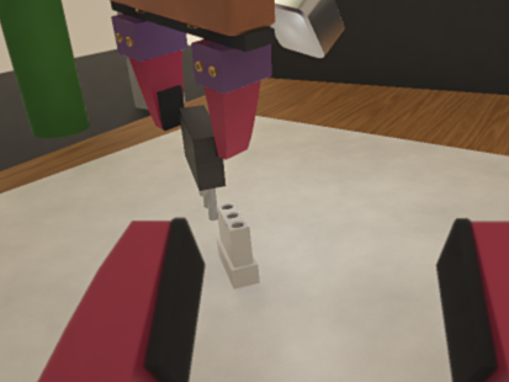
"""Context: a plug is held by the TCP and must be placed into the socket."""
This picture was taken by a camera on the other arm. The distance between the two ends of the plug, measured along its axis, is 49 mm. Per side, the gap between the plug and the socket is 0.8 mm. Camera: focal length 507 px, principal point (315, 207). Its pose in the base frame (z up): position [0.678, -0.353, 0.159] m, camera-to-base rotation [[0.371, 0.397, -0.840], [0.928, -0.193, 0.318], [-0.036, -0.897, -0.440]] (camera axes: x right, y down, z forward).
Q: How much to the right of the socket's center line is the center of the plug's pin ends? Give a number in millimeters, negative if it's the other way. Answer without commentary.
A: -11.6

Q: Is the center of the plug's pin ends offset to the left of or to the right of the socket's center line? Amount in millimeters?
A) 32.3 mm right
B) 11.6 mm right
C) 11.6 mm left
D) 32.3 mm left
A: C

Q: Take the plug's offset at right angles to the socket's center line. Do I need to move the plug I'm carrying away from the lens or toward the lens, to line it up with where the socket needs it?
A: I need to move it away from the lens.

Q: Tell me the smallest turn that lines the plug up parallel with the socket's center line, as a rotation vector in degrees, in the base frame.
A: [0, -9, 0]

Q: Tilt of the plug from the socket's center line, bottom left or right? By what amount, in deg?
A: left, 1°

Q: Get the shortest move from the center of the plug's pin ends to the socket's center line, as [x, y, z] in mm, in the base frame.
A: [-1.1, 11.9, 0.0]

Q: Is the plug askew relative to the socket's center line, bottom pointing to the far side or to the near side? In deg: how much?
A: far side, 9°

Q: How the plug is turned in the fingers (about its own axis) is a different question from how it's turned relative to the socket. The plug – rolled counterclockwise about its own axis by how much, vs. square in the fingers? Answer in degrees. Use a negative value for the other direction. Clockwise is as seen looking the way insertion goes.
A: -28
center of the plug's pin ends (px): (208, 205)
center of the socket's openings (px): (231, 215)
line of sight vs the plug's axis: 56°
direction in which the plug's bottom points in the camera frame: [-0.02, 0.82, 0.57]
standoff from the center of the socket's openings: 8.8 mm
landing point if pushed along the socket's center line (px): (210, 220)
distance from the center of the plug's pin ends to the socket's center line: 11.9 mm
